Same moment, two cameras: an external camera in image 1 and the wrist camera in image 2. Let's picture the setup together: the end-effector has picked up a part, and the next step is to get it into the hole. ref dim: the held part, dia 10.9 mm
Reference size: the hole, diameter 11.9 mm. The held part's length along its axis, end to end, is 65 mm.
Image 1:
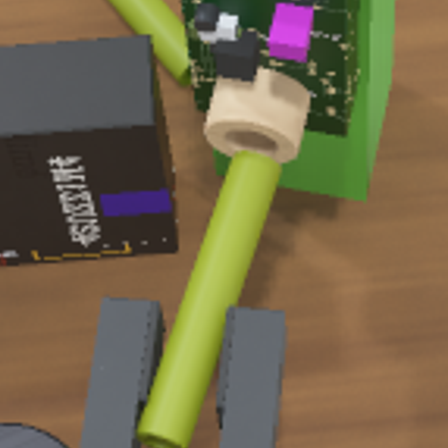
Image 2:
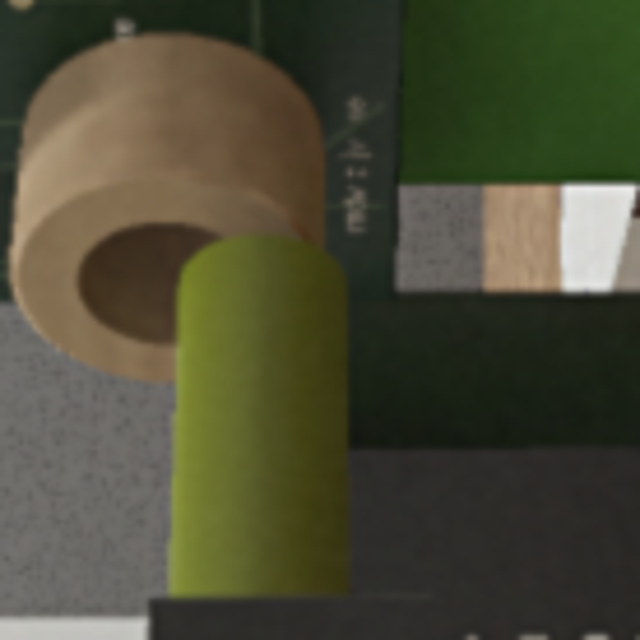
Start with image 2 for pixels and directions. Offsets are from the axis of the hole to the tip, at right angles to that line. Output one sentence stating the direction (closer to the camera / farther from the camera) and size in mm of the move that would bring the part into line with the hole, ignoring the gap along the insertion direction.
Move it 1.9 mm farther from the camera.
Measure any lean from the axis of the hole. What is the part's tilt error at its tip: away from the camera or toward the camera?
The tip is off by 5° toward the camera.
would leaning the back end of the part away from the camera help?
no
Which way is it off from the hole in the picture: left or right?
Right
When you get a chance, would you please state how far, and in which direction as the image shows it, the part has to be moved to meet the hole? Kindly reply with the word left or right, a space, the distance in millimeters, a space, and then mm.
left 6.2 mm
